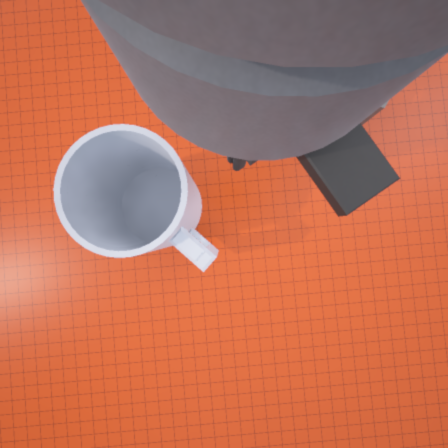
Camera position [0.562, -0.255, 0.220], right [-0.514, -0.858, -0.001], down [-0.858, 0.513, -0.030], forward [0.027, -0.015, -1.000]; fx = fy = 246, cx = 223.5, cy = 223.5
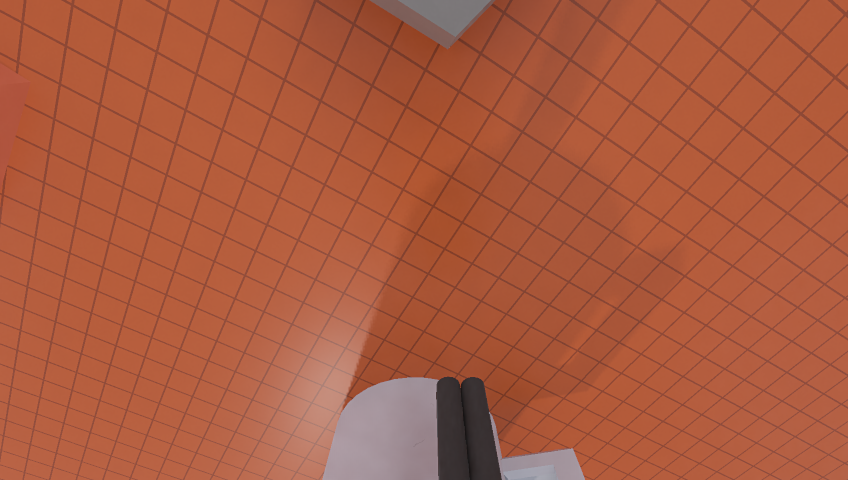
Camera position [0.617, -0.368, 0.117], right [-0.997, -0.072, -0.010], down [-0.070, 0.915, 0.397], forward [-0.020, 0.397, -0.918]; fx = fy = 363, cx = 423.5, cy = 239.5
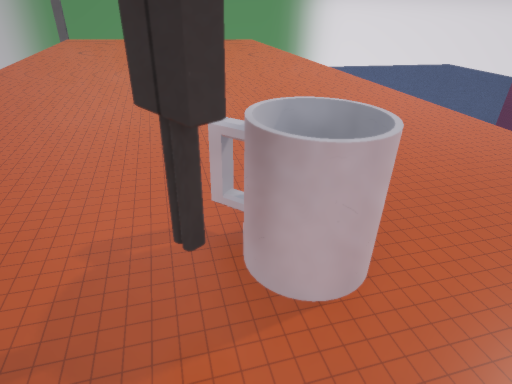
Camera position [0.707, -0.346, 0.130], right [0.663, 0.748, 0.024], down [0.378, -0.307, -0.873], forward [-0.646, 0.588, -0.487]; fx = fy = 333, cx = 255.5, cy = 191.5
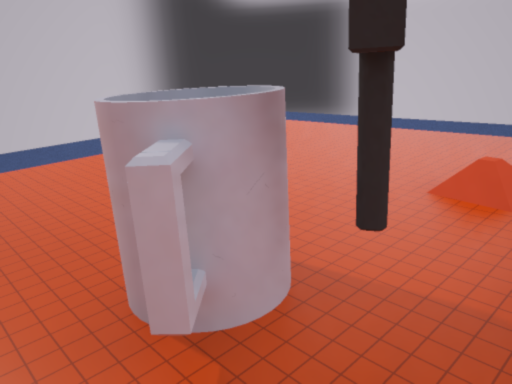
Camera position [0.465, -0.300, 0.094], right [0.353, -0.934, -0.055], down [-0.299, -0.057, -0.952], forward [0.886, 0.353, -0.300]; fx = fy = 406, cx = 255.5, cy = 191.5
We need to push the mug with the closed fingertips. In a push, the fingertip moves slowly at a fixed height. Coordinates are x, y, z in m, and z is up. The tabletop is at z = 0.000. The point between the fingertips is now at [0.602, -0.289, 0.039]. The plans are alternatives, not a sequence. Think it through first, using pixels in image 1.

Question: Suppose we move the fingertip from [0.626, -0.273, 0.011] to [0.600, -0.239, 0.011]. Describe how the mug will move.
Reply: Center of mass: [154, 206]
Path: [203, 155] to [185, 201]
Looking along the push, its line passes 0.016 m left of the center of mass.
Pushing on the left turns it clockwise.
Answer: It slides, and turns clockwise by about 15° (seen from above).

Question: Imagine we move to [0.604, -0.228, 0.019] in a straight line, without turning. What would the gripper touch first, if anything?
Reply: Path of the gripper's tip: [236, 161] to [170, 204]
Height above the table: 0.039 m to 0.019 m
After 0.030 m, a finger hits the mug at [172, 149].
Answer: The mug

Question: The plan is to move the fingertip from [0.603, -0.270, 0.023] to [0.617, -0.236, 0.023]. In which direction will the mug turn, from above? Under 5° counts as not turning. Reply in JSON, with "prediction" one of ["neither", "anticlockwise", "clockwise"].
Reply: Center of mass: [154, 206]
Path: [214, 178] to [169, 183]
Looking along the push, its line passes 0.018 m right of the center of mass.
Pushing on the right turns it counterclockwise.
Answer: {"prediction": "anticlockwise"}
